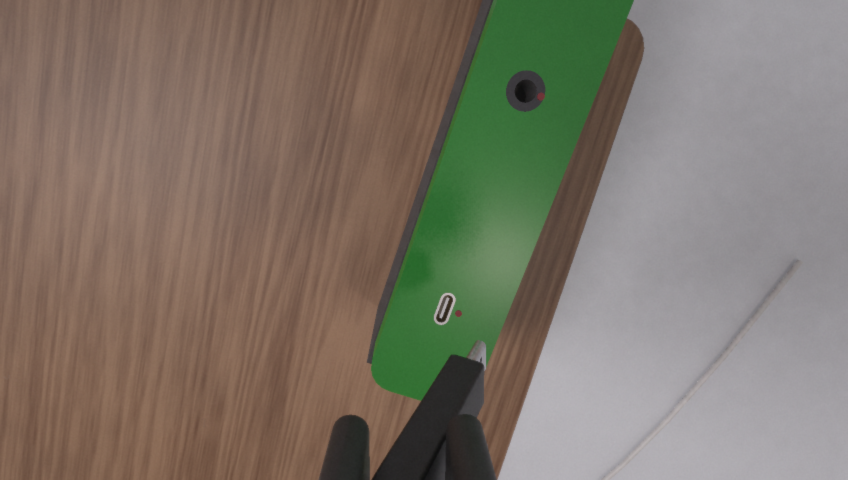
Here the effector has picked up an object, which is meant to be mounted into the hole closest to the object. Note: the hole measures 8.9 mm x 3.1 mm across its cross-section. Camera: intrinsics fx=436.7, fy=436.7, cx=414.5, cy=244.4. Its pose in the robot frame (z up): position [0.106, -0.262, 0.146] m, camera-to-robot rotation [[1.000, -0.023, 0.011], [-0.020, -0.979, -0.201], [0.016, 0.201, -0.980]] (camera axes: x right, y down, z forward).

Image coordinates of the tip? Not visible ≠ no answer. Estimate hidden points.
(480, 355)
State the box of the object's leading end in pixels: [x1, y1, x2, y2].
[475, 339, 486, 370]
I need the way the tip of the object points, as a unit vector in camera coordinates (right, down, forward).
[0.47, -0.44, 0.76]
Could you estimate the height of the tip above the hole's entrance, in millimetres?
38 mm
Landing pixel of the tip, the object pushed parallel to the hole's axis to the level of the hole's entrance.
(459, 297)
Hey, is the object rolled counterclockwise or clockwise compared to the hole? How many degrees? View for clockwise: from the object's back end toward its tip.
Counterclockwise, 19°
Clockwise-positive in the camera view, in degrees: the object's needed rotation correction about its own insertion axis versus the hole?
19°
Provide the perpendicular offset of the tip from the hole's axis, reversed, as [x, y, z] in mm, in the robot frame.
[-4.5, -3.5, 0.0]
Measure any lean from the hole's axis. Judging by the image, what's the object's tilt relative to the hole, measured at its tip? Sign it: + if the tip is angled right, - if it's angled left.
33°
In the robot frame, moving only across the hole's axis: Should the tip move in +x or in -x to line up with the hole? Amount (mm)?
-x, 4 mm
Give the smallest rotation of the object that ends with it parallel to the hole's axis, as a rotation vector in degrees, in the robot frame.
[-16, 30, 0]
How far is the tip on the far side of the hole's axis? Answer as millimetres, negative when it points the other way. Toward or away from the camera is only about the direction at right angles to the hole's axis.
-2
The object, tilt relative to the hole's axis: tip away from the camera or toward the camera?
Toward
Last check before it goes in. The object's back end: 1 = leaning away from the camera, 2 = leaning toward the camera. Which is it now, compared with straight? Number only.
1
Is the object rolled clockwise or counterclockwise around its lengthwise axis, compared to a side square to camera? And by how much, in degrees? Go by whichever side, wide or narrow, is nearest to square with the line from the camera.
Counterclockwise, 21°
